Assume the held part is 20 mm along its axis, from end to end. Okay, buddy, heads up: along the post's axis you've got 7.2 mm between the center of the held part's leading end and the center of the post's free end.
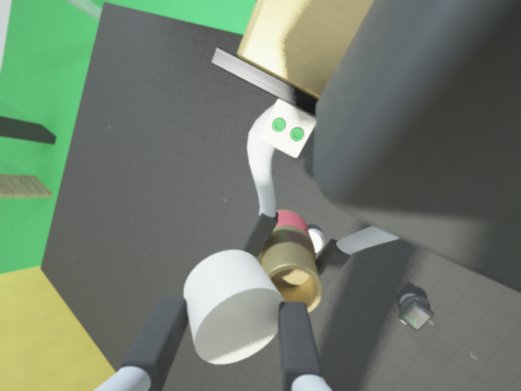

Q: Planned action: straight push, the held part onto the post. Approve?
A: Not yet. Swing the held part's tail end 28° left and 8° towards the camera, pivoting on its leading end. Move the held part 26.7 mm right and 6.1 mm away from the camera. Then slide it straight on.
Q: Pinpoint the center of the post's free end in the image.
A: (291, 291)
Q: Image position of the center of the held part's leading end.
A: (224, 283)
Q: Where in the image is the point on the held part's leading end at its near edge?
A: (227, 250)
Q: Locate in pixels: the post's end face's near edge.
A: (294, 265)
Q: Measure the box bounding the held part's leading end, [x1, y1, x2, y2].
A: [184, 249, 260, 314]
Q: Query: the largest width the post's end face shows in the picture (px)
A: 60
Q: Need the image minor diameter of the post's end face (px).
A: 51
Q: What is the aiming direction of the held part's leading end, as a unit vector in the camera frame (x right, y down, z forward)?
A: [-0.40, -0.38, 0.83]
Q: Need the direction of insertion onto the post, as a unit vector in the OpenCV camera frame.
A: [0.06, -0.26, 0.96]
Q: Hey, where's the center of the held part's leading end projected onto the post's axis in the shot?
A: (293, 303)
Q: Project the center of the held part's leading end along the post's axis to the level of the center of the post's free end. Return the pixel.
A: (227, 272)
